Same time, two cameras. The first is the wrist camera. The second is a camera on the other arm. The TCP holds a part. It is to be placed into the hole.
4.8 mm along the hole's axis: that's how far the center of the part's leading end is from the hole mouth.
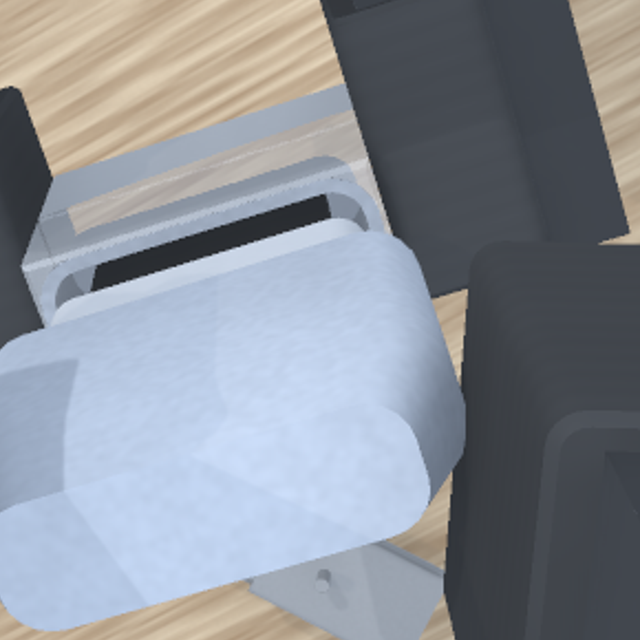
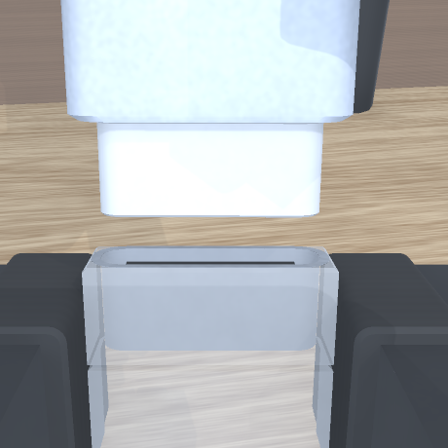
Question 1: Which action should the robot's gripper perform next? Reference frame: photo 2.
It's lined up and straight, so push it straight in.

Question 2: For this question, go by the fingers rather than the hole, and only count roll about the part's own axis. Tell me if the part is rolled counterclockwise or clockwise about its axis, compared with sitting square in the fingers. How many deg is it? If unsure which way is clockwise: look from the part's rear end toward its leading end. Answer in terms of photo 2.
Counterclockwise, 20°
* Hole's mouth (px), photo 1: (211, 270)
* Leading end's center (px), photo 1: (211, 294)
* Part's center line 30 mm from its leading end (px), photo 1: (204, 506)
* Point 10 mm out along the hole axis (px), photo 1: (210, 323)
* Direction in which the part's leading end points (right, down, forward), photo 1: [0.01, -0.33, 0.94]
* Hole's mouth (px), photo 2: (210, 256)
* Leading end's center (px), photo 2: (210, 211)
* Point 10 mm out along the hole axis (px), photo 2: (210, 160)
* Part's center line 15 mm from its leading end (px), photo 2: (210, 59)
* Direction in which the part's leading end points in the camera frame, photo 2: [0.00, 0.95, 0.30]
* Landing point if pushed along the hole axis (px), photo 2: (210, 256)
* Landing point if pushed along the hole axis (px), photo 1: (212, 270)

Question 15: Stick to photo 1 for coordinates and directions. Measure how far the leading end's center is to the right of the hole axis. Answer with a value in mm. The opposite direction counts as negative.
0.0
